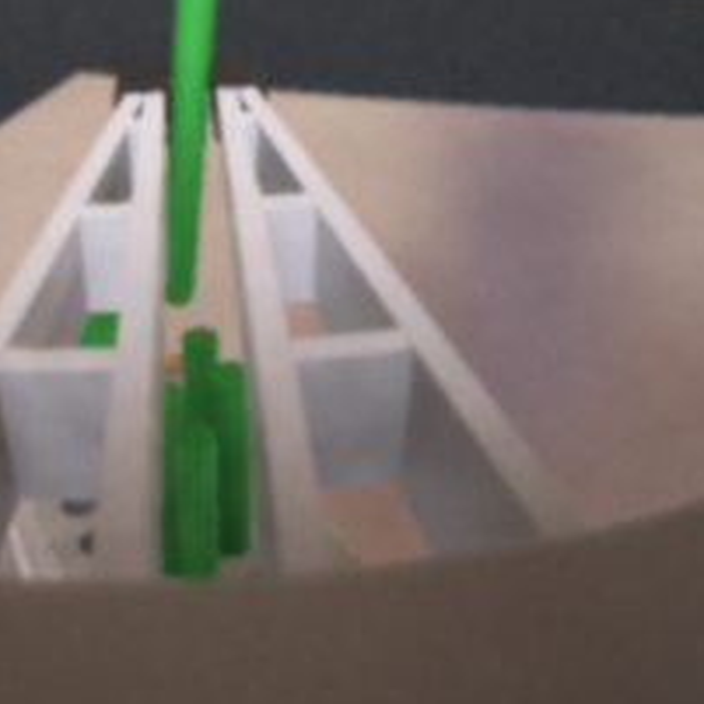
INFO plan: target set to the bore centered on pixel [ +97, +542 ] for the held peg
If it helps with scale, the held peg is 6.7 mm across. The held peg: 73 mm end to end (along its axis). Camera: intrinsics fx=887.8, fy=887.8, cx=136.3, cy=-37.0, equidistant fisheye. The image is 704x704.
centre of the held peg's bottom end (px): (176, 304)
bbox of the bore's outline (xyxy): [79, 529, 115, 555]
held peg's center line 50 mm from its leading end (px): (192, 53)
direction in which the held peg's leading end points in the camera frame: [-0.05, 0.99, 0.10]
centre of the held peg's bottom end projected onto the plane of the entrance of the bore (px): (186, 464)

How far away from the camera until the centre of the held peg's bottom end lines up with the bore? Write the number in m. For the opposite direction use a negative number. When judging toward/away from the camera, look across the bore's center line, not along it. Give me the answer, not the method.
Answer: -0.021

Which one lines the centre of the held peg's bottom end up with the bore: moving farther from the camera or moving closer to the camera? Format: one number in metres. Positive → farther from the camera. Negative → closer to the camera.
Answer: -0.021

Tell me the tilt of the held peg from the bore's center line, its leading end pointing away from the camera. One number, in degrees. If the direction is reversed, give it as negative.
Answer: -6

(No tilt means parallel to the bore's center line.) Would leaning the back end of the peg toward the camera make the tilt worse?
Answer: No
